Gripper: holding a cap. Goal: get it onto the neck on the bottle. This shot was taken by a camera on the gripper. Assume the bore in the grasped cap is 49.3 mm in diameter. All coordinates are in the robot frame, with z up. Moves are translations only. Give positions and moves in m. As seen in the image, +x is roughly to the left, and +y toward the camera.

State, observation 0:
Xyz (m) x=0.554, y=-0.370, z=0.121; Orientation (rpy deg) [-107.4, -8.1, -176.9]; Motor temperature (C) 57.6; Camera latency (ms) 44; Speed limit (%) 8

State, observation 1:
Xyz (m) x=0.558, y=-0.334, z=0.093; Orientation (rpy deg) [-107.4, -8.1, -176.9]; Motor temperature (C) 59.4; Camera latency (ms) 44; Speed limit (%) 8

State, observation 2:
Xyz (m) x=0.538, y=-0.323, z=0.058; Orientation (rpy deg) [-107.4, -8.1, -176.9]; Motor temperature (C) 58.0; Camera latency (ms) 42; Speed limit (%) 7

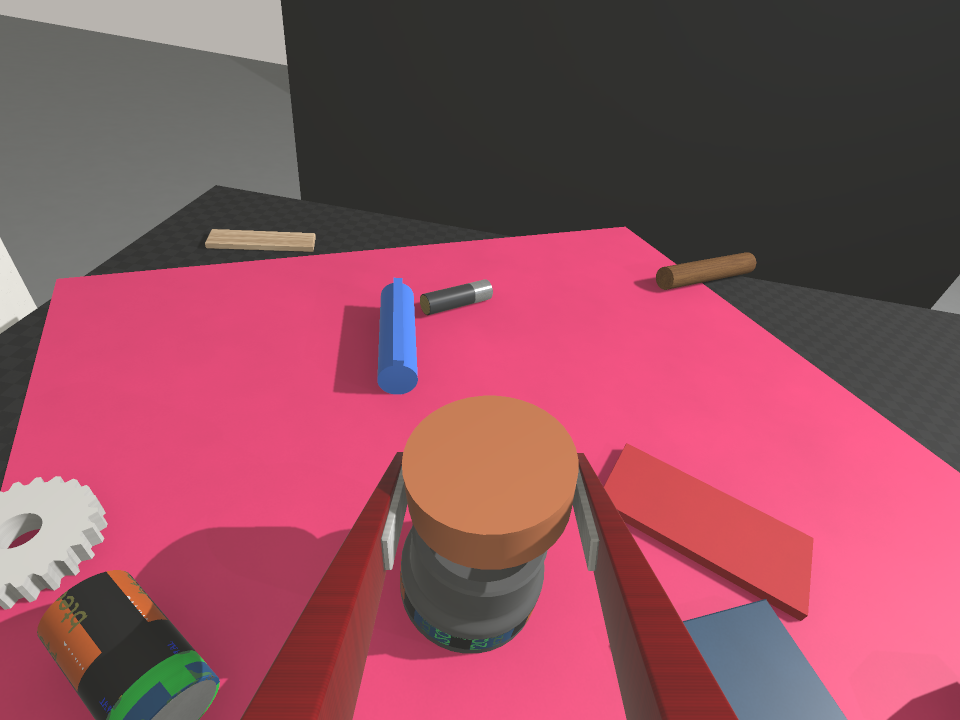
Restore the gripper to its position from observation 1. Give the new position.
x=0.558, y=-0.334, z=0.093
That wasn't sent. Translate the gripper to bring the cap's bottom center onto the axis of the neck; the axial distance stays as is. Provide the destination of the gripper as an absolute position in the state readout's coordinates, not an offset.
x=0.538, y=-0.323, z=0.058
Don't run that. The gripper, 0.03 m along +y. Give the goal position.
x=0.538, y=-0.293, z=0.058
